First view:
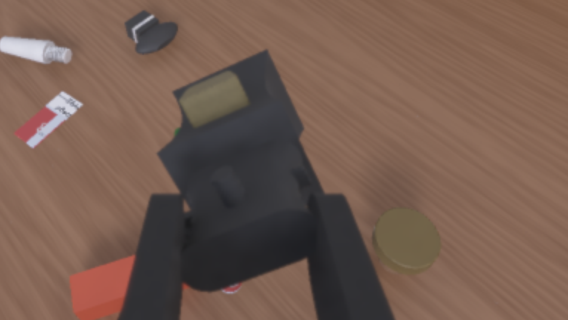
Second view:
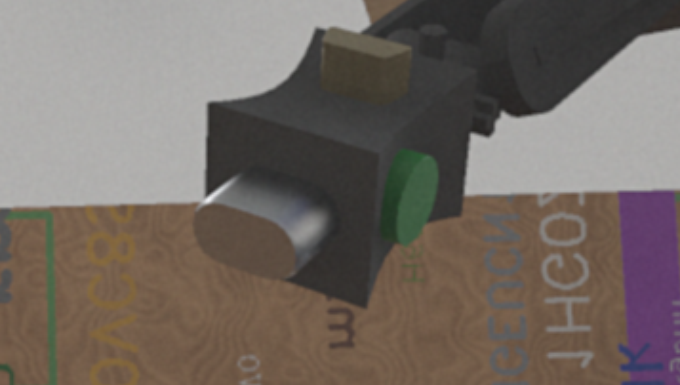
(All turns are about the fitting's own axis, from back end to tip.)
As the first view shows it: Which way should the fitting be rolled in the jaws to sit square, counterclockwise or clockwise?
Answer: clockwise
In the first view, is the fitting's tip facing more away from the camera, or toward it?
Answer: away
